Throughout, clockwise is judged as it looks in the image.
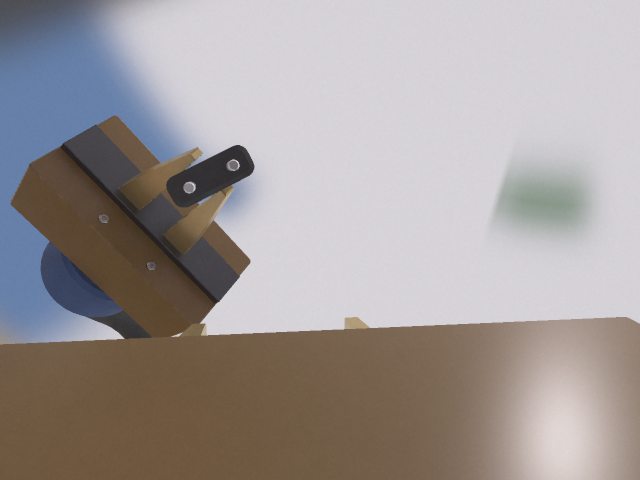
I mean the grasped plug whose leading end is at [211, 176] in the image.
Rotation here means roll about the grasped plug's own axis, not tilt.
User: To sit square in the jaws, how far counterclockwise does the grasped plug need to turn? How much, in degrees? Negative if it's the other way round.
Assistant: 13
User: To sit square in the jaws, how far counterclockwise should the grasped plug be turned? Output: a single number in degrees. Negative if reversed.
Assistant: 13
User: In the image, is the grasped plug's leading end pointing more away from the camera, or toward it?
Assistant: Toward
